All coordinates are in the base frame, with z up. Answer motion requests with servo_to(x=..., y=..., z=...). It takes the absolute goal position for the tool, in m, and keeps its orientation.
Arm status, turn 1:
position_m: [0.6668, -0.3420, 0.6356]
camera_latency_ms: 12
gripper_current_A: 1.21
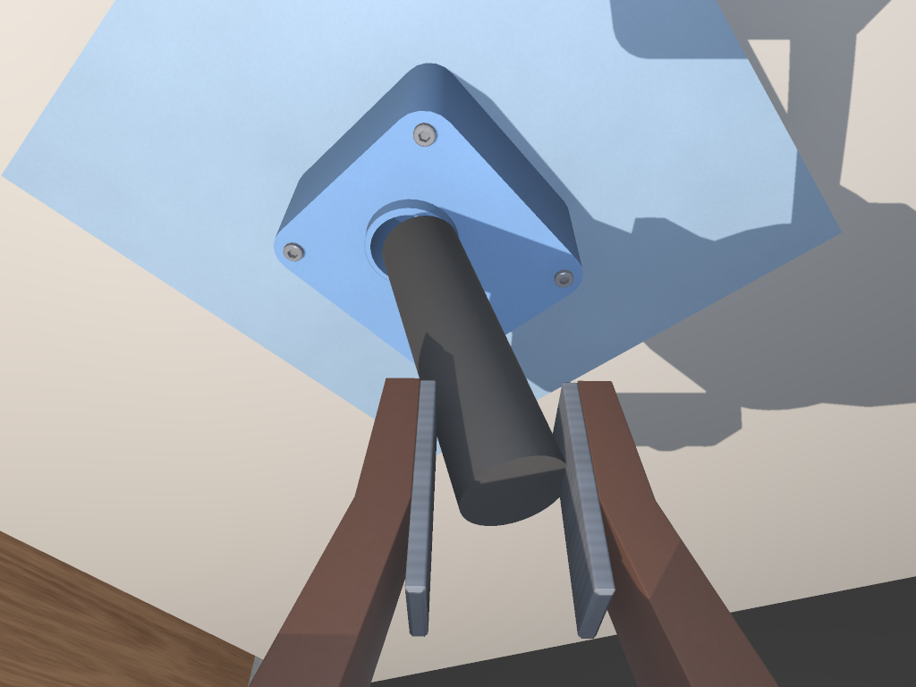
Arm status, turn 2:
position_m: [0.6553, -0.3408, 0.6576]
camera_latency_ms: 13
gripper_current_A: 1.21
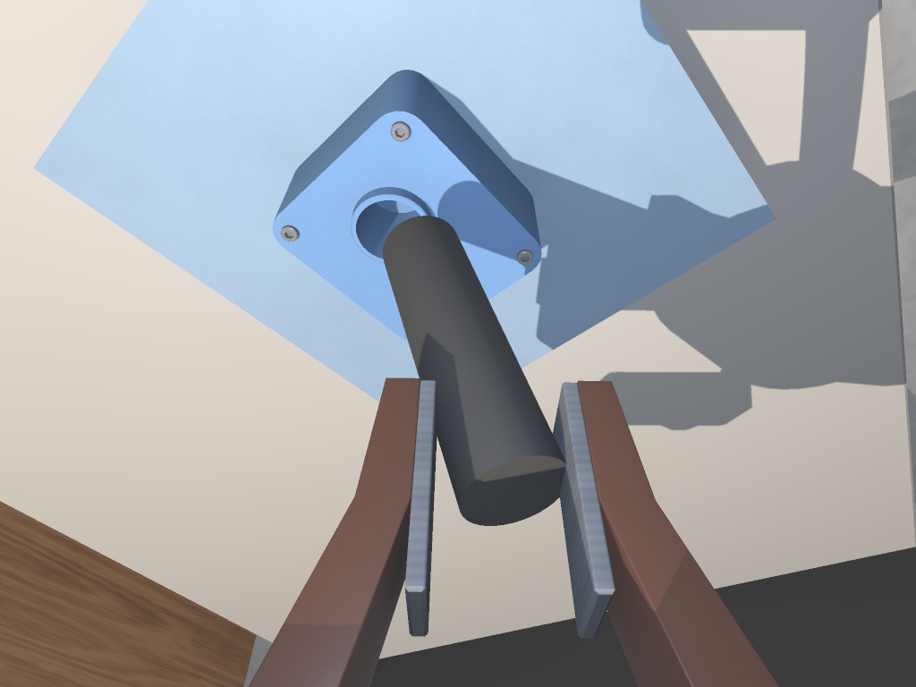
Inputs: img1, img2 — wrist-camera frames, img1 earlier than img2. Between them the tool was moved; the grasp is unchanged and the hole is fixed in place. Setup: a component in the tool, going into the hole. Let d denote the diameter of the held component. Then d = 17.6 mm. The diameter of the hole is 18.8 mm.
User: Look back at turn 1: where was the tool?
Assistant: [0.6668, -0.3420, 0.6356]
